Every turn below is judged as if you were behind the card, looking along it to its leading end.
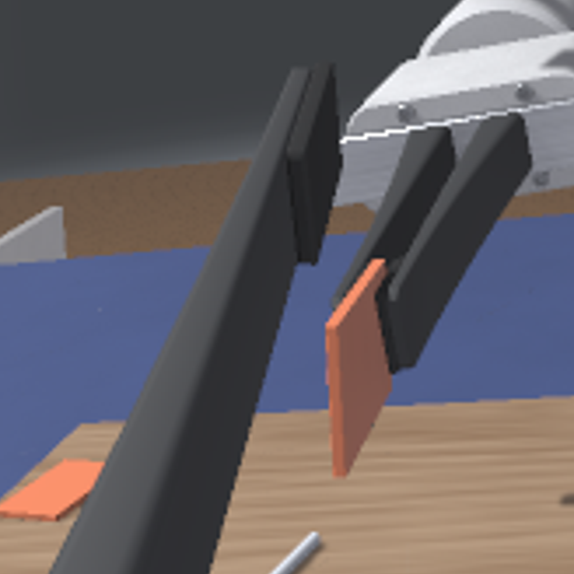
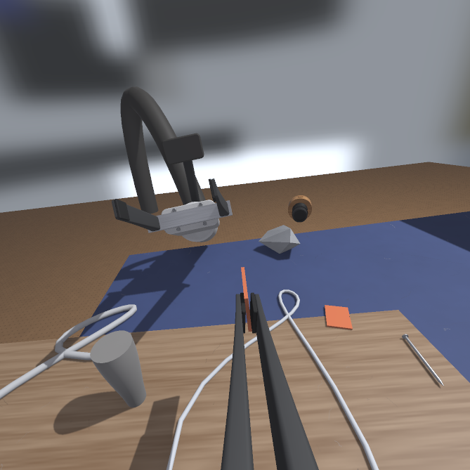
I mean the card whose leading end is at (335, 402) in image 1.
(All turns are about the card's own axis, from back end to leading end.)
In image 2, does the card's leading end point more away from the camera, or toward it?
away

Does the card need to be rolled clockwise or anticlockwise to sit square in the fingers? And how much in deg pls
7° clockwise

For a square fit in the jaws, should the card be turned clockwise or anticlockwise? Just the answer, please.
clockwise
